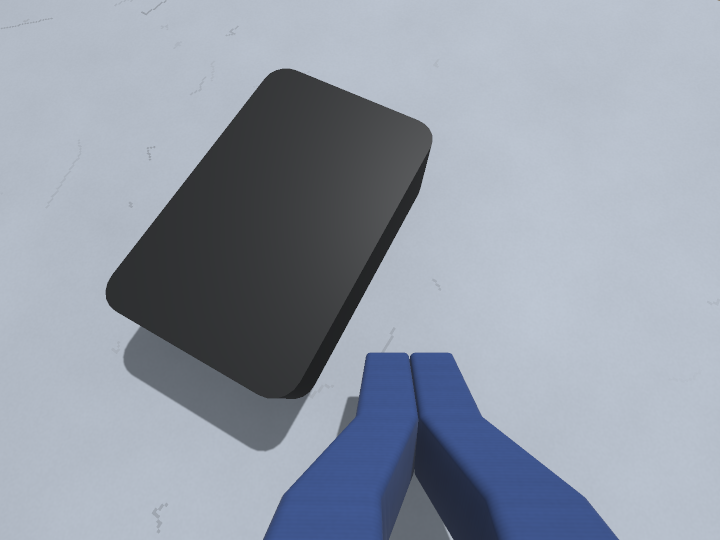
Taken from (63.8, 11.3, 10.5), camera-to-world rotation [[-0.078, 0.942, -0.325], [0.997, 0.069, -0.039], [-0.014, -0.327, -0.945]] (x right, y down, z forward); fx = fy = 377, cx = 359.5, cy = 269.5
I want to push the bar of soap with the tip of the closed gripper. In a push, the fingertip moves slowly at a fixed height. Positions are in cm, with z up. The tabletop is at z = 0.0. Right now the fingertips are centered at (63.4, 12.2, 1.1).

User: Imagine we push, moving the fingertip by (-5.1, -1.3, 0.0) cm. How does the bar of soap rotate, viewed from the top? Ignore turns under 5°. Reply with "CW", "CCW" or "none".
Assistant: CCW

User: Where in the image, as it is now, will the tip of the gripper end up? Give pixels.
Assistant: (366, 194)

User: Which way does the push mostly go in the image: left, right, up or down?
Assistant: up

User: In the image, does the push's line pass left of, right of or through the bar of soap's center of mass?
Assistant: Right of it

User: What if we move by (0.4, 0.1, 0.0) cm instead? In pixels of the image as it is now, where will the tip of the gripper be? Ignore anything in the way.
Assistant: (410, 403)

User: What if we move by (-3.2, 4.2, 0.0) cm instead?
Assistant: (571, 270)

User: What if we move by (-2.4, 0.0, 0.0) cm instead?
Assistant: (410, 288)

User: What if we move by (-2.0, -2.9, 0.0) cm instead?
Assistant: (296, 292)

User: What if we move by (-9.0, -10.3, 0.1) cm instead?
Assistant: (100, 69)

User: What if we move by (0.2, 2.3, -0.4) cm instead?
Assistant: (501, 402)
